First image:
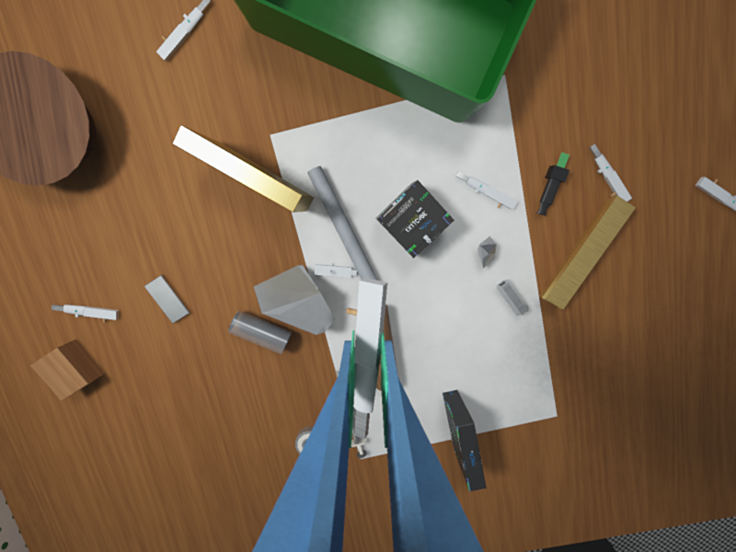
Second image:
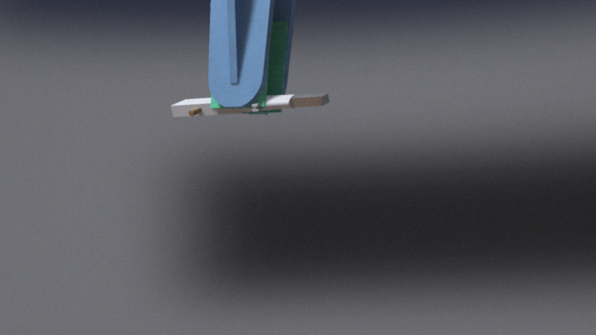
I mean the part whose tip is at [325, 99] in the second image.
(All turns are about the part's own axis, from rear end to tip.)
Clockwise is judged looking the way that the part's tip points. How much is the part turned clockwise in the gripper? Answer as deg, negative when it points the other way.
25
